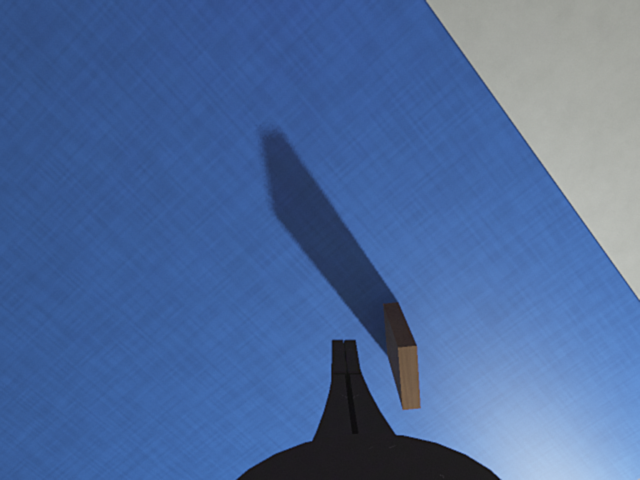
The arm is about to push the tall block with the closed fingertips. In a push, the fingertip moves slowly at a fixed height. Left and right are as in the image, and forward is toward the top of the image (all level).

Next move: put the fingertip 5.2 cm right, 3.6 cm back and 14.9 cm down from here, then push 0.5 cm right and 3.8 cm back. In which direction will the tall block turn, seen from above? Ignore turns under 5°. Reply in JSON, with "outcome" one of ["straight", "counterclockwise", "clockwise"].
{"outcome": "straight"}
